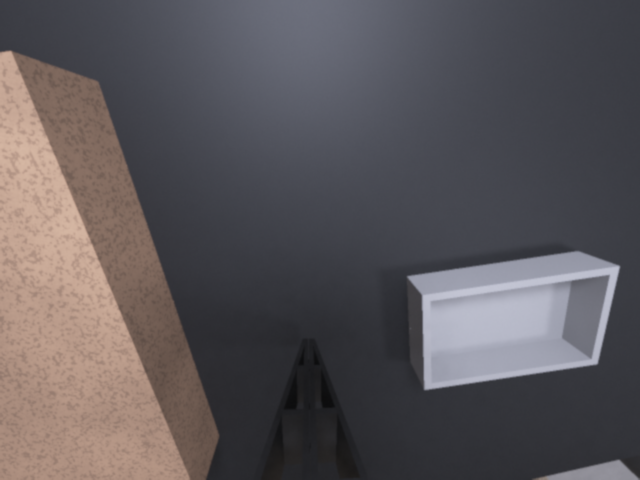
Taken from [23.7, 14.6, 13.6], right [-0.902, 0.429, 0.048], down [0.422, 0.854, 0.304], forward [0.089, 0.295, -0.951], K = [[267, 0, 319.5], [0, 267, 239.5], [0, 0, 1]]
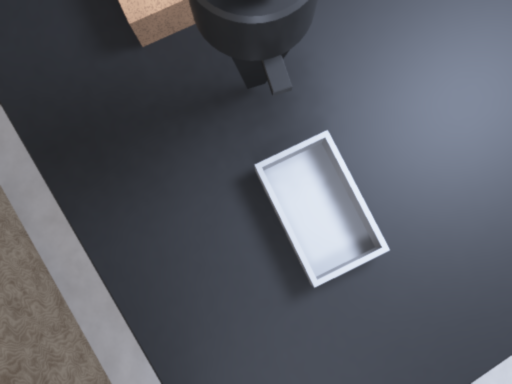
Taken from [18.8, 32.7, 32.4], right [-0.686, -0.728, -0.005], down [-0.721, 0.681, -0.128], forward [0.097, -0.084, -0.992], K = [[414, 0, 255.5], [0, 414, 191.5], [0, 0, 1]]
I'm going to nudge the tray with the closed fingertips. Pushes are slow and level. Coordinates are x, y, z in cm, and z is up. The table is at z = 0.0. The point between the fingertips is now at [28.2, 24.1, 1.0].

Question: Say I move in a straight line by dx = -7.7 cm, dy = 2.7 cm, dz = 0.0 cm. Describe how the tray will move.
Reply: It slides along with almost no turn.

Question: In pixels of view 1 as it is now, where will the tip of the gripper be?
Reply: [450, 332]

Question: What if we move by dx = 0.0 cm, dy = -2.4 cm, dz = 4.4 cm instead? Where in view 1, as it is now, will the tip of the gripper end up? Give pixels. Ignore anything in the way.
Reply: [282, 381]

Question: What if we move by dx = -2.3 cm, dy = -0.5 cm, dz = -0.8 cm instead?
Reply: [339, 318]

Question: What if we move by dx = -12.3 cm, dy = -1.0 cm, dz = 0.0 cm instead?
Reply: [515, 243]

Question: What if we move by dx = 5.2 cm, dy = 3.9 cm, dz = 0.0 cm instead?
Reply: [261, 427]

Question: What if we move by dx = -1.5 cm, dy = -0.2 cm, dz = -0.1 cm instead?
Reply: [331, 335]

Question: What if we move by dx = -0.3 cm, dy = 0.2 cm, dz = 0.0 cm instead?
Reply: [315, 349]

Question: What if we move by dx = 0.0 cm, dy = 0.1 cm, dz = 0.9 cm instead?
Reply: [309, 362]
